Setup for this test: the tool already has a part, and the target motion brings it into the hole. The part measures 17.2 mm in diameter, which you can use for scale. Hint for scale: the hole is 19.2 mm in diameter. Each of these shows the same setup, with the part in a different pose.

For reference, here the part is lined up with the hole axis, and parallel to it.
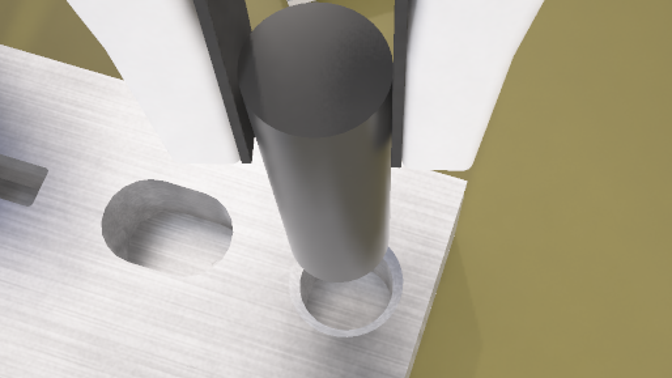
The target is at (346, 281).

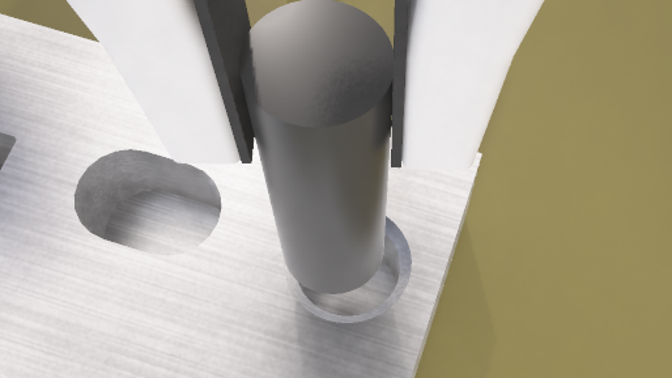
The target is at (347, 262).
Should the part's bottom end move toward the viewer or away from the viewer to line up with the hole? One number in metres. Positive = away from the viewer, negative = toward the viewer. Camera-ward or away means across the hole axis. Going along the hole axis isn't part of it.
0.0005

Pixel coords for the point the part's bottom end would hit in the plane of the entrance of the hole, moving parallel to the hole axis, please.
(335, 266)

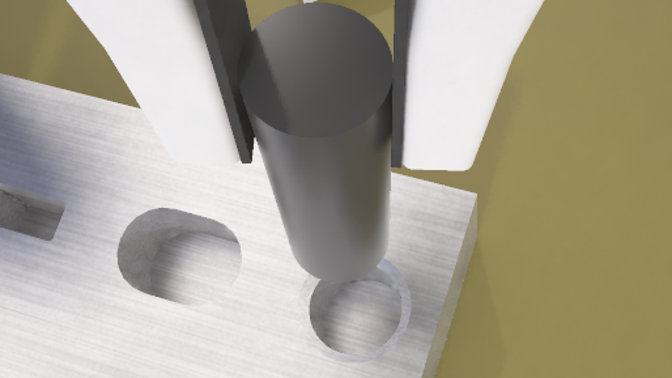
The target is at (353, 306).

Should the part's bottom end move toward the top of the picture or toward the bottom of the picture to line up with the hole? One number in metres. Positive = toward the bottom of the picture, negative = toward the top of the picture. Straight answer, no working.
0.0070

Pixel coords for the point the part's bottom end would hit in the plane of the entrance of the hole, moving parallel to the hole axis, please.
(360, 272)

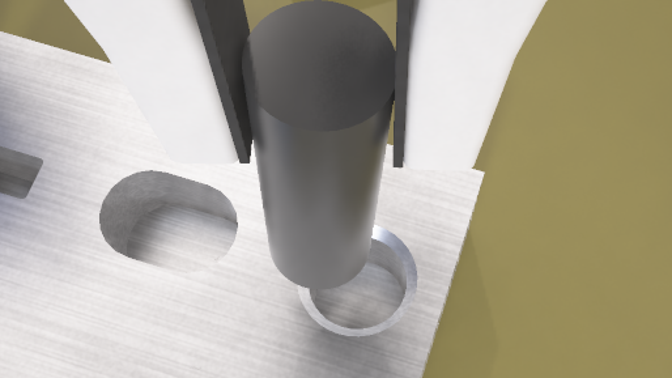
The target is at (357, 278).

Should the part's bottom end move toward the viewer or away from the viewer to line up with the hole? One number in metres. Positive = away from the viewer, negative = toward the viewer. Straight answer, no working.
-0.0014

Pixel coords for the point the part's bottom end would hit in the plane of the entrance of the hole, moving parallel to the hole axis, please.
(327, 276)

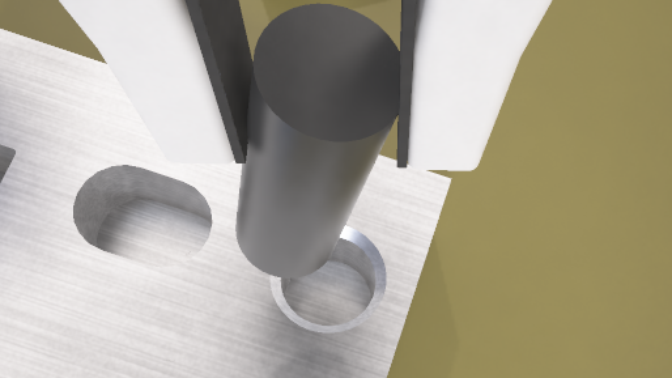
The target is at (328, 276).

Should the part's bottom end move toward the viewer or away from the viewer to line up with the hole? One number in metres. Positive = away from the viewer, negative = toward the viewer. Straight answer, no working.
-0.0009

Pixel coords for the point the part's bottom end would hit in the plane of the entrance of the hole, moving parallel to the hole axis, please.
(291, 273)

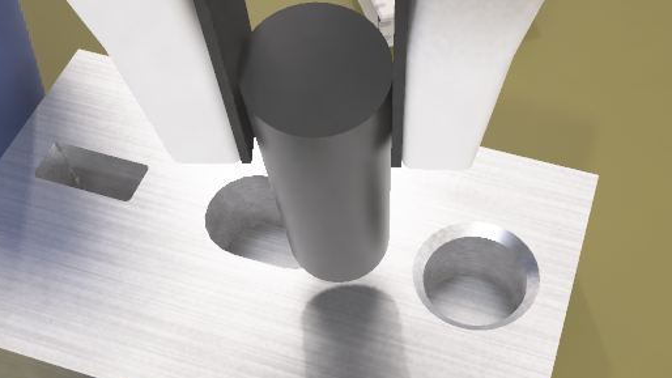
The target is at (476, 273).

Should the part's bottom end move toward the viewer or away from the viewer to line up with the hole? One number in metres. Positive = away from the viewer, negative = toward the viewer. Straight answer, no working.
-0.0005

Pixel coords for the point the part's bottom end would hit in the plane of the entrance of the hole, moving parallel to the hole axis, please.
(342, 265)

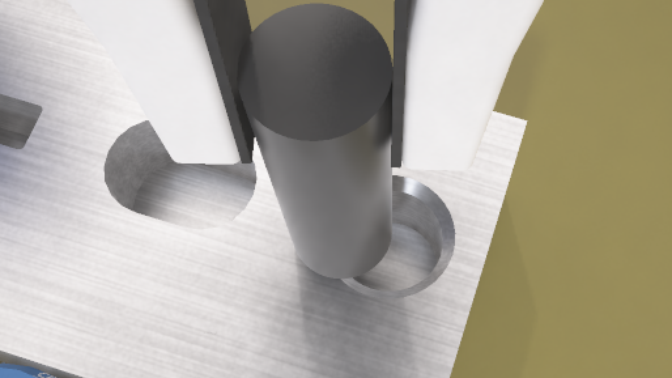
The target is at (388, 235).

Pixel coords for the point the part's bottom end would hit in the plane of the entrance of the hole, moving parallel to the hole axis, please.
(342, 235)

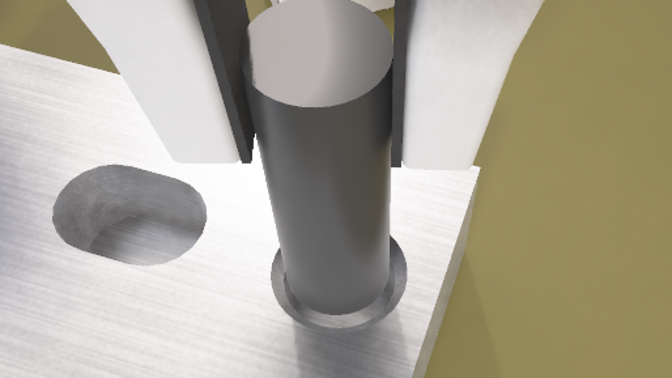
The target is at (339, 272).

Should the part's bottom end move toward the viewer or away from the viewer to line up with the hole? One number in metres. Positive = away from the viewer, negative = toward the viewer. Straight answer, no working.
0.0003

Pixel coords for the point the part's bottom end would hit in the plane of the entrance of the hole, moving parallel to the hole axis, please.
(338, 274)
